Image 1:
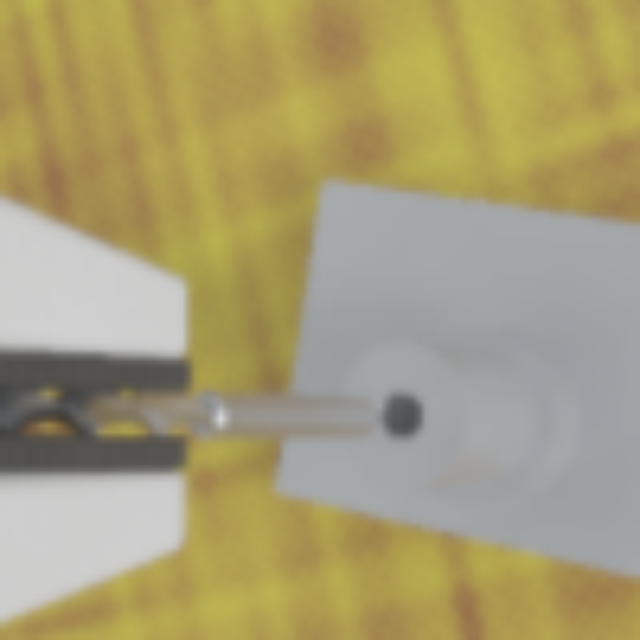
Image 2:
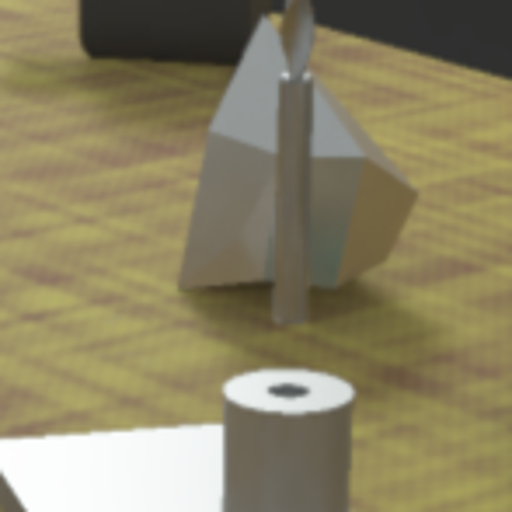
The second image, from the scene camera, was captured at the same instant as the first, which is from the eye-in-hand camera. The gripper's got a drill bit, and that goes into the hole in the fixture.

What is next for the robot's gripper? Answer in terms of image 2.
It's lined up and straight, so push it straight in.
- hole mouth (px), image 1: (401, 416)
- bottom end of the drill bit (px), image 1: (363, 417)
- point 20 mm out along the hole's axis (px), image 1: (285, 415)
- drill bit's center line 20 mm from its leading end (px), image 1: (238, 415)
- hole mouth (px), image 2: (288, 390)
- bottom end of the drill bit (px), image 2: (290, 320)
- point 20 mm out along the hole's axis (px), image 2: (293, 197)
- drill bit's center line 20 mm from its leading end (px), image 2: (295, 125)
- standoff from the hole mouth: 7.3 mm
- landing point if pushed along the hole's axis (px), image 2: (289, 390)
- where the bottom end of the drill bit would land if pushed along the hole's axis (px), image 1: (403, 417)
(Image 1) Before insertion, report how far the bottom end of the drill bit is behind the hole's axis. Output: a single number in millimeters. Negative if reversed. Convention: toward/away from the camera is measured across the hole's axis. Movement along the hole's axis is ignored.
-0.2
